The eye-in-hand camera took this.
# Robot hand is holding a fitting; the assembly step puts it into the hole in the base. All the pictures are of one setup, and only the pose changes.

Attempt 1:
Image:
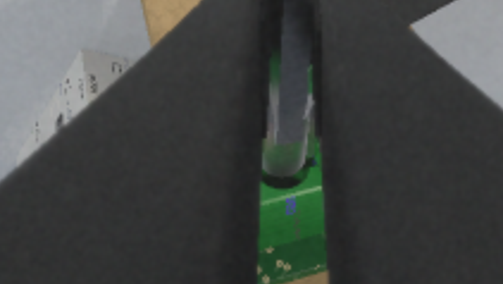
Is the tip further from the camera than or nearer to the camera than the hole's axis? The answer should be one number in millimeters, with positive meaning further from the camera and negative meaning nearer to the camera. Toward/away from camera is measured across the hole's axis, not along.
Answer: 0.4
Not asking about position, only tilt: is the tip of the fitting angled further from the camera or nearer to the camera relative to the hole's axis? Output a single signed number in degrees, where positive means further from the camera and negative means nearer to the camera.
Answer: 6
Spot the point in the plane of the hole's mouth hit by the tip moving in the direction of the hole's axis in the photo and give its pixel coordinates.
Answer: [281, 162]

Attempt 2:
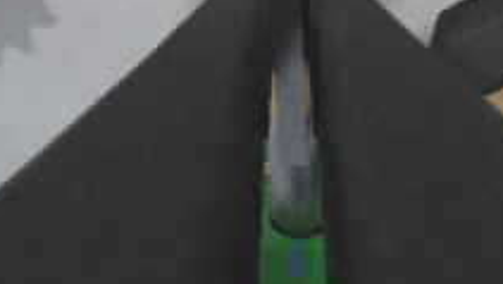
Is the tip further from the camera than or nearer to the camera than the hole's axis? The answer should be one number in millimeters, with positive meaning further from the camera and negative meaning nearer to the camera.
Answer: 0.0
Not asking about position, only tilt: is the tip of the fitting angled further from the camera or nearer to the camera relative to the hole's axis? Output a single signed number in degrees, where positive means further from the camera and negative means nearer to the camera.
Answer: 0
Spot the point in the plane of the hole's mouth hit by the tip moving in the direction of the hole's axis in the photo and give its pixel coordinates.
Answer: [299, 216]

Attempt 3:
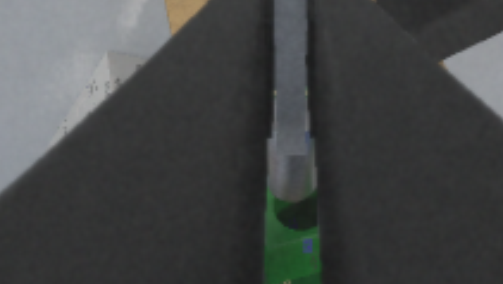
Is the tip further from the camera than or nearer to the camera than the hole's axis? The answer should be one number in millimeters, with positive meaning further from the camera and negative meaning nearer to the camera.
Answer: -1.4
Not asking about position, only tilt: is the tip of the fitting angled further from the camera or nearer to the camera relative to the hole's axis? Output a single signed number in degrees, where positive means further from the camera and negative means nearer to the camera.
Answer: -7
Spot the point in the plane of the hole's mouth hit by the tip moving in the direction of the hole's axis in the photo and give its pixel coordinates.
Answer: [291, 212]

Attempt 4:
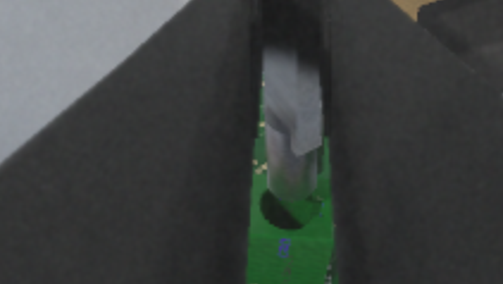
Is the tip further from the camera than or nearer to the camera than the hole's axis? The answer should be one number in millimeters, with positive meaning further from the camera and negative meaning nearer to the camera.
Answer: 0.3
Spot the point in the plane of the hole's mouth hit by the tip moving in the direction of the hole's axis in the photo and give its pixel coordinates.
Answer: [288, 203]

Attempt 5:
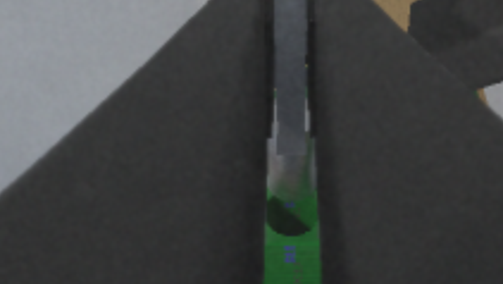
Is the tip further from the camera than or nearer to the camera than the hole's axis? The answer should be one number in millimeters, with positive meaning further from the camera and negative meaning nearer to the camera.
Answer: 0.0
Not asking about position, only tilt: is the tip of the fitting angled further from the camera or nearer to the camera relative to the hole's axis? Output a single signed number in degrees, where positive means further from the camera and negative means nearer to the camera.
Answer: 0
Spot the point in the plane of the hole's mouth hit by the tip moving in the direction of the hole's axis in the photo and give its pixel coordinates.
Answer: [291, 211]

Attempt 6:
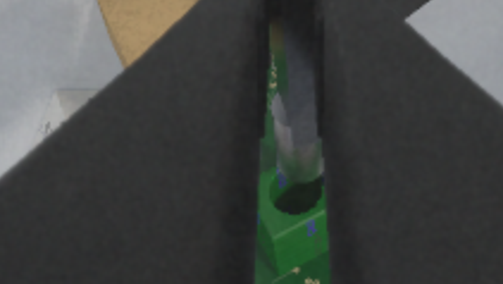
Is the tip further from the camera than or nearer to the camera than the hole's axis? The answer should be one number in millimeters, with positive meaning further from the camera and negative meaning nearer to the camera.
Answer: 0.3
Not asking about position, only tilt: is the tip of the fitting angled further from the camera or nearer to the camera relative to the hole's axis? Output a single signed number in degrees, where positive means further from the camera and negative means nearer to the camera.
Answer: 1
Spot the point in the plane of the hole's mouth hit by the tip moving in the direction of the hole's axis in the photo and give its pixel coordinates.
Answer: [303, 187]

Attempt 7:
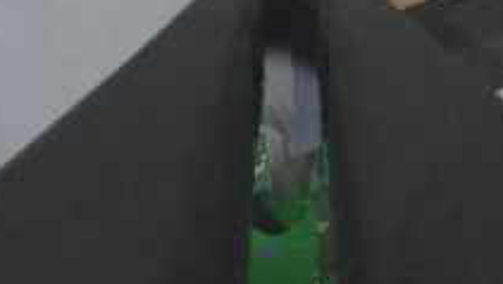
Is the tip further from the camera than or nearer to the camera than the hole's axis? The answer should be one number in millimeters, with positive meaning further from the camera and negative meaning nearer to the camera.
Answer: 0.2
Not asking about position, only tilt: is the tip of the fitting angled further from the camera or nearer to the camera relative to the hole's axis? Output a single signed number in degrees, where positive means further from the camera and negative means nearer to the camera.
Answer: 1
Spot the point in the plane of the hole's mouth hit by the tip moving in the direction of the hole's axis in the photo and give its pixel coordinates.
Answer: [288, 210]

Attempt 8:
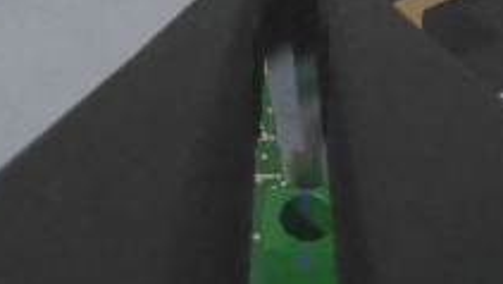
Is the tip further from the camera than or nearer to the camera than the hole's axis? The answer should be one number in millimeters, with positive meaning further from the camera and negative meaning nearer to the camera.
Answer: 2.2
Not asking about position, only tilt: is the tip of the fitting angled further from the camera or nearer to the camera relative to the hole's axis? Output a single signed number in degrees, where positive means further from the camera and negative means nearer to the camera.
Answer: 5
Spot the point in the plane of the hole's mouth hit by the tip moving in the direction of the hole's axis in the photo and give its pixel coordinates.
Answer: [307, 205]
